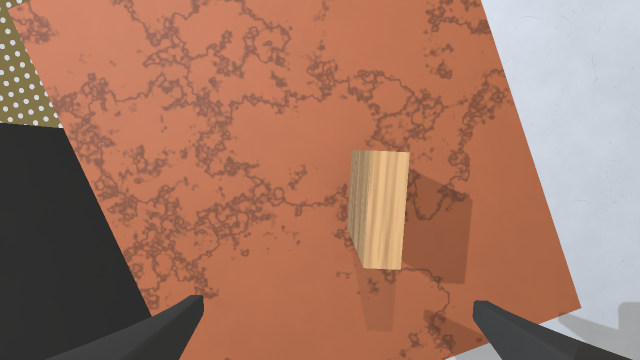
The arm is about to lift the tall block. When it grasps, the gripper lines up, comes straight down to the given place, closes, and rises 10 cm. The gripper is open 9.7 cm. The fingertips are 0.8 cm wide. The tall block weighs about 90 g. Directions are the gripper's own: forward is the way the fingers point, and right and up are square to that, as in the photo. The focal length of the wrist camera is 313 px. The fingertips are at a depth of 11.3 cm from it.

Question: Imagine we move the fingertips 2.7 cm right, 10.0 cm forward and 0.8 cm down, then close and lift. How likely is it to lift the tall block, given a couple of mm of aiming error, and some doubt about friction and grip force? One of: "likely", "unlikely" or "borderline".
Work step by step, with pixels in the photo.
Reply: Open fingertips: (296, 244) and (438, 247)
Their height above the table: 6.9 cm
Way in: clear.
The fingers overlap it by 2.8 cm from their tips.
Width at the pads: 2.3 cm
Once gripped, the pads press on it head-on.
Weight: about 90 g
Center of mass: (371, 198), 3.0 cm horizontally from the middle of where it's gripped
The pads can hold that.
Answer: likely

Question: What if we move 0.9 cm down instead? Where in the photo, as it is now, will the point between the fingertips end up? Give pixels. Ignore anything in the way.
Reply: (338, 330)
